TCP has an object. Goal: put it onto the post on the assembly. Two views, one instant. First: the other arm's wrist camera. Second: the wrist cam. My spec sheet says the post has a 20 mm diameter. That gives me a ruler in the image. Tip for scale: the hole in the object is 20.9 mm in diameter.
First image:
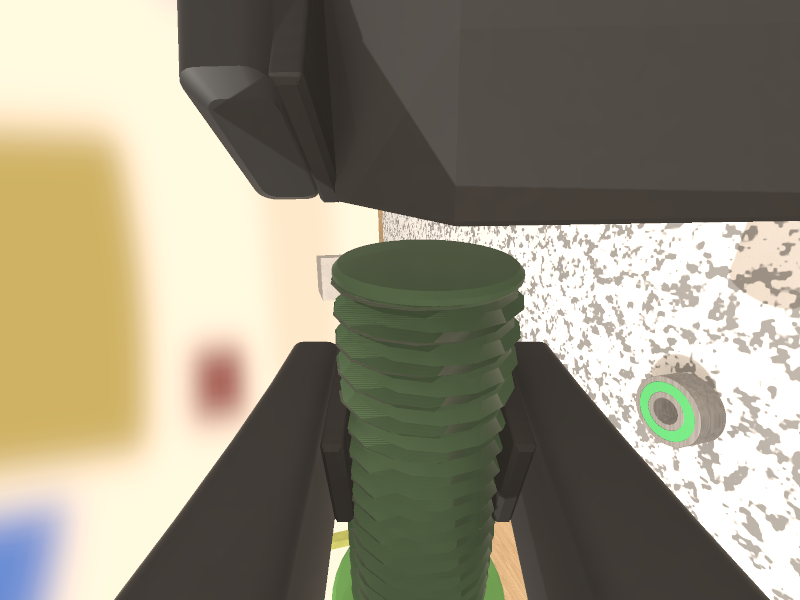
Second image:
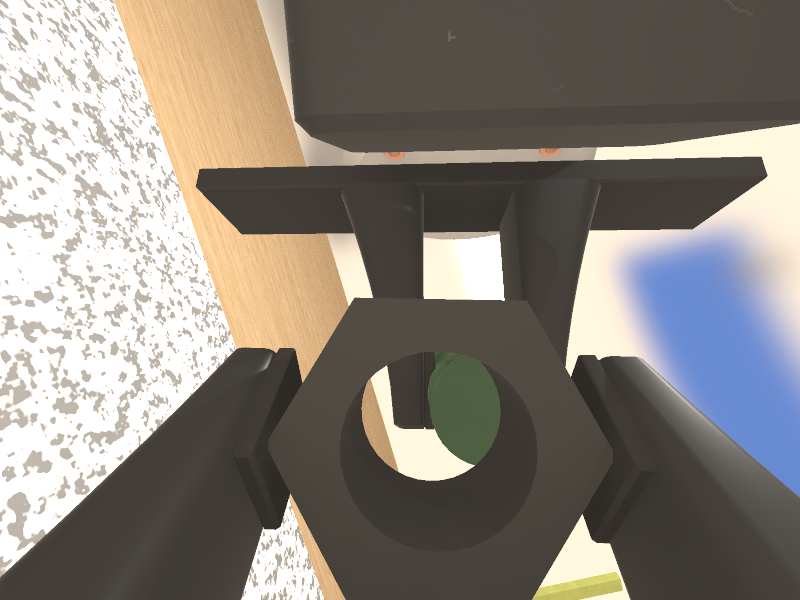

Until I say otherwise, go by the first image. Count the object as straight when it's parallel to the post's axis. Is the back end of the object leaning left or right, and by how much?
Left, 1.5°
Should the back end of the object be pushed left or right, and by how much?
Right, 1.5°
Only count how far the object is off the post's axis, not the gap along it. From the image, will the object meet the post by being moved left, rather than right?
Yes
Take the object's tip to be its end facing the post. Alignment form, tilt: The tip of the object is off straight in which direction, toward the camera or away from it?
The tip is off straight by 1.8° toward the camera.
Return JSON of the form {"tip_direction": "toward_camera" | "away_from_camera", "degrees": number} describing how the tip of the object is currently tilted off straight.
{"tip_direction": "toward_camera", "degrees": 1.8}
